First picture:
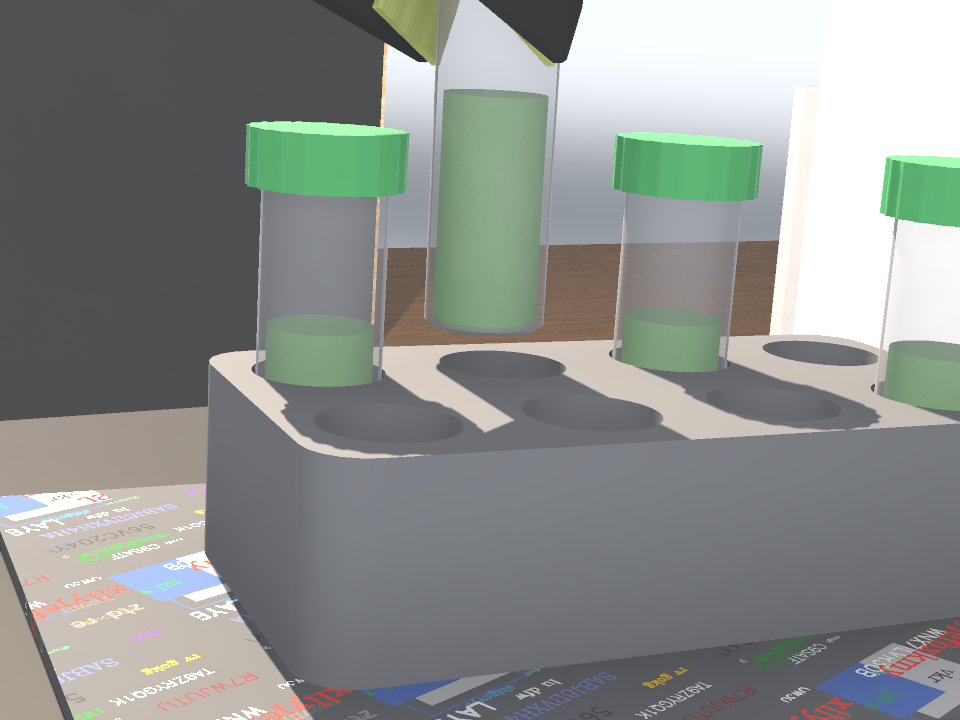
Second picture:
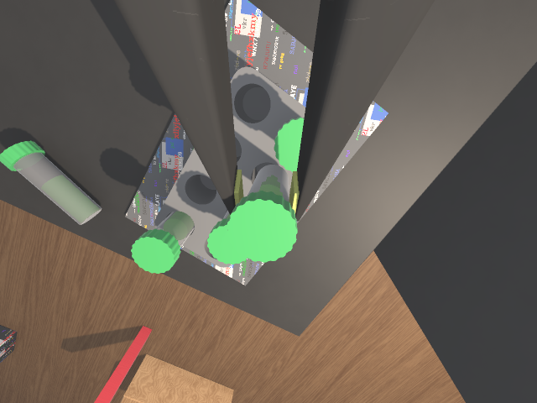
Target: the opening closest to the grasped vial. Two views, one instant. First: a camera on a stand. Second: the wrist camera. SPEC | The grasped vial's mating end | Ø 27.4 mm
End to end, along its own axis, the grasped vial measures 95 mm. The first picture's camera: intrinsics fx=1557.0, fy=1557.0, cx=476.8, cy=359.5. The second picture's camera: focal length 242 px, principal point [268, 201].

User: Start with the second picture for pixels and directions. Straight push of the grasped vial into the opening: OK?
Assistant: No. Move the grasped vial 4.6 mm left and 2.4 mm farther from the camera. Then guide it straight in.
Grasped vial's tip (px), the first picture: [483, 323]
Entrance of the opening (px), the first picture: [502, 364]
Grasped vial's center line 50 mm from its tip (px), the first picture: [495, 103]
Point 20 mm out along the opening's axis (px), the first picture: [508, 278]
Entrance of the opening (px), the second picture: [267, 178]
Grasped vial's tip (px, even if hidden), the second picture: [272, 180]
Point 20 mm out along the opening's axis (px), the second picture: [265, 185]
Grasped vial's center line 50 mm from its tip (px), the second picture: [268, 200]
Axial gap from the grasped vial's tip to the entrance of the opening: 8.9 mm
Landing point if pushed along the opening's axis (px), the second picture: [272, 177]
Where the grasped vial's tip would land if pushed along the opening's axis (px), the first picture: [481, 361]
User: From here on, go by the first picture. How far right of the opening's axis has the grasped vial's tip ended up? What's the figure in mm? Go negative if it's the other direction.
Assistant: -5.0
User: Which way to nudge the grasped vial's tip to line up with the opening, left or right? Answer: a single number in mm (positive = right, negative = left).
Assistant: 5.0
